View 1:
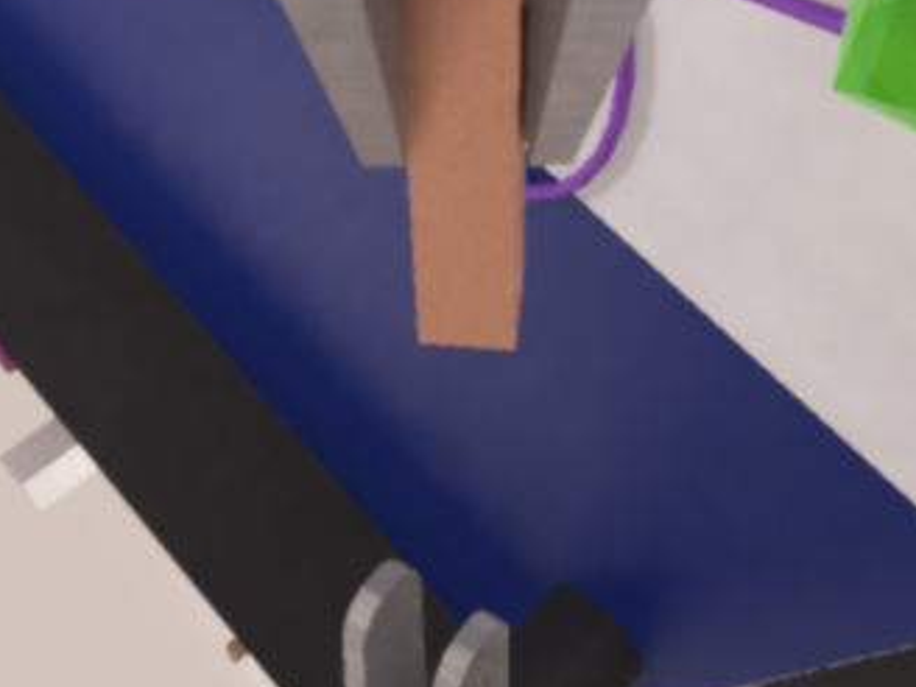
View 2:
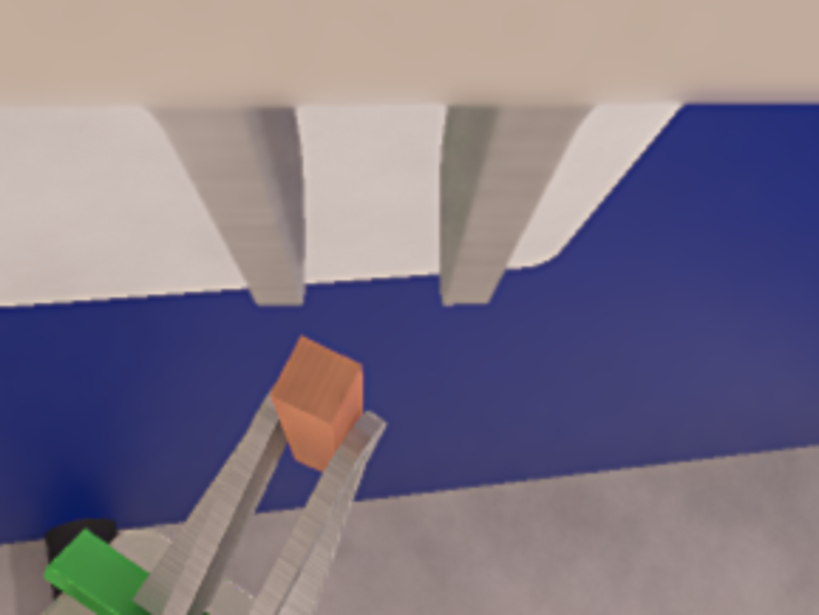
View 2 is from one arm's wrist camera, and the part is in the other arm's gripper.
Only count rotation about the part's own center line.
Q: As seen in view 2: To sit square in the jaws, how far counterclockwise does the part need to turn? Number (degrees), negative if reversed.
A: -7.2
